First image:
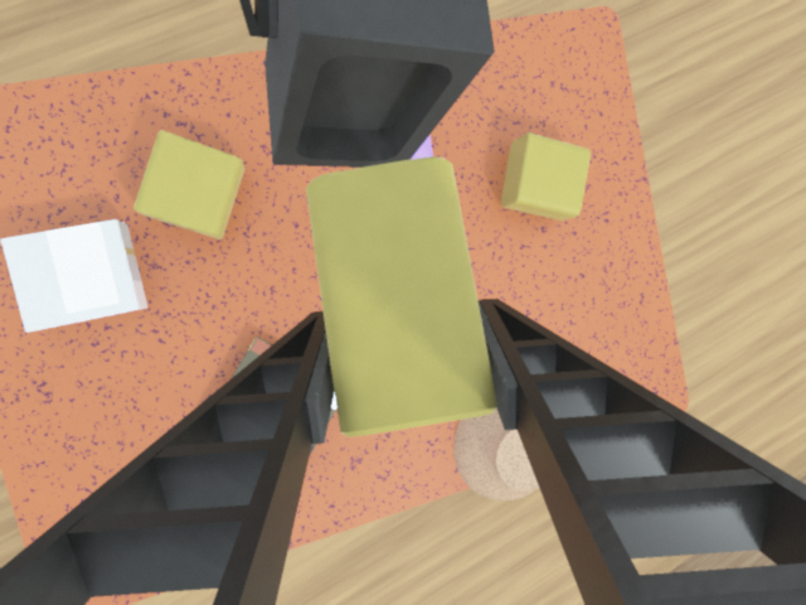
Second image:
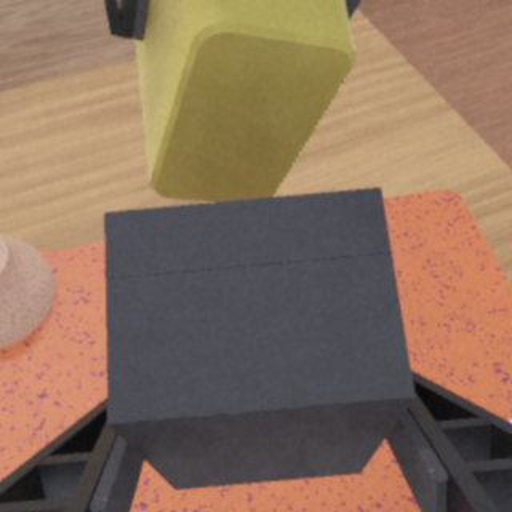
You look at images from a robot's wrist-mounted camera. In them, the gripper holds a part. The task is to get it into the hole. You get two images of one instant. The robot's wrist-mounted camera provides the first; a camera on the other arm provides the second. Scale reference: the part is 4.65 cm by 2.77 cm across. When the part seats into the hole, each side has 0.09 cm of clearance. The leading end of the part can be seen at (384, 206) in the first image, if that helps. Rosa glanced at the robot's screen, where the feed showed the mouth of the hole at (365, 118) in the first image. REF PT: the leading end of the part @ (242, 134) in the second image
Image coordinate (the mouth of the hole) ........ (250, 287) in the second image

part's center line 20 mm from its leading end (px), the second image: (229, 45)
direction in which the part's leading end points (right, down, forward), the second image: [0.13, 0.95, -0.28]

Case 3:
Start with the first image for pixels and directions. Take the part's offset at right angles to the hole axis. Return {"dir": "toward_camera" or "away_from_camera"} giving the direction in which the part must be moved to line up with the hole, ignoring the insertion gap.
{"dir": "away_from_camera"}

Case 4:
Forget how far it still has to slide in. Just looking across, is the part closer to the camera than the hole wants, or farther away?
closer
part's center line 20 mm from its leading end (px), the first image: (399, 294)
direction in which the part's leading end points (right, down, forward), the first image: [-0.16, -0.98, 0.15]
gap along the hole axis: 2.60 cm
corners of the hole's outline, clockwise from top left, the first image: (324, 52), (461, 66), (392, 161), (293, 158)
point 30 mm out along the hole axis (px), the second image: (238, 150)

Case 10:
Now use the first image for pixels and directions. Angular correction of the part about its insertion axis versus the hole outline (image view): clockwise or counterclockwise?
clockwise

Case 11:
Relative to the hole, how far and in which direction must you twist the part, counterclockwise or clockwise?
Twist it 20° clockwise.
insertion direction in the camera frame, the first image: [-0.11, -0.98, 0.14]

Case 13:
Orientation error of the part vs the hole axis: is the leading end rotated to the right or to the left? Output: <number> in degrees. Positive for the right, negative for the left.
-3

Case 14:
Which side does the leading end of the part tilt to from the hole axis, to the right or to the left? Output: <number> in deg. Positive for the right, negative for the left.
-3
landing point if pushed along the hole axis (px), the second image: (254, 261)

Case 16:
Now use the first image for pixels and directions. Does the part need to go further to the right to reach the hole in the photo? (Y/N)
N

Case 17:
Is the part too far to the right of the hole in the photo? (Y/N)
Y
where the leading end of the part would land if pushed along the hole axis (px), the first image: (372, 96)
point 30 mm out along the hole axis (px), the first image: (378, 236)

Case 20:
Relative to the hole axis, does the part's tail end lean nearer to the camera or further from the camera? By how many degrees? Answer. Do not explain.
1° nearer

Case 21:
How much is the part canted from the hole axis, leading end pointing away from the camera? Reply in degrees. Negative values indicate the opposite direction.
1

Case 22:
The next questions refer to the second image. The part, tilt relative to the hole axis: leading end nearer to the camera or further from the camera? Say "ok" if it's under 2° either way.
ok

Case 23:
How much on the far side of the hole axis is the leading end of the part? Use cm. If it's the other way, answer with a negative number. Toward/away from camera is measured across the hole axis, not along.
-1.00

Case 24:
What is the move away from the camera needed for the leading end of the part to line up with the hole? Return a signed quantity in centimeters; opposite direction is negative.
1.00

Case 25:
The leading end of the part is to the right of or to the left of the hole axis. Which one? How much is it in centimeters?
0.11 cm right

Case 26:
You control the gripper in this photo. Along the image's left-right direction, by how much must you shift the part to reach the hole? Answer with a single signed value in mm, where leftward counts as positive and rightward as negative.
+1.1 mm
